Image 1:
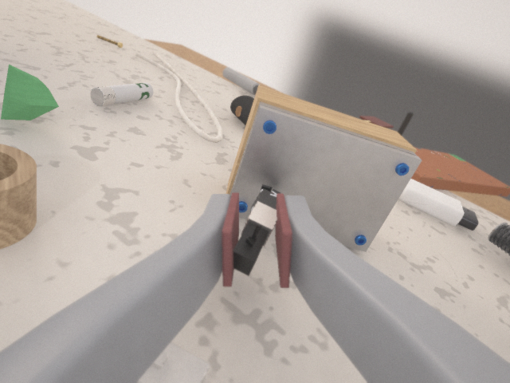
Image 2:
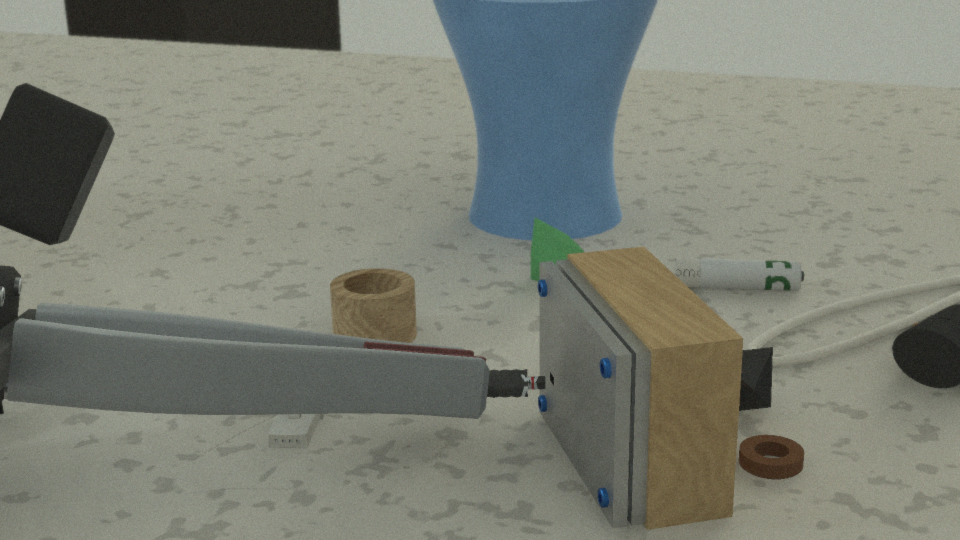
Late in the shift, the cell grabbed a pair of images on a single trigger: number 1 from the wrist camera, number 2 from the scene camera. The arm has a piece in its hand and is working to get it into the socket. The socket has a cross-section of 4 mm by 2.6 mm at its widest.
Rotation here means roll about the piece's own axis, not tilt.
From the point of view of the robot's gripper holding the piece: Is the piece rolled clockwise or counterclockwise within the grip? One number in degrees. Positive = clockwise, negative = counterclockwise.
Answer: +20.3
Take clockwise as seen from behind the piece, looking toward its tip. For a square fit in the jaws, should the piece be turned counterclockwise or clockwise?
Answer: Counterclockwise
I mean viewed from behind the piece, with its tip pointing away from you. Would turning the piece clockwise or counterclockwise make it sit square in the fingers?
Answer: Counterclockwise
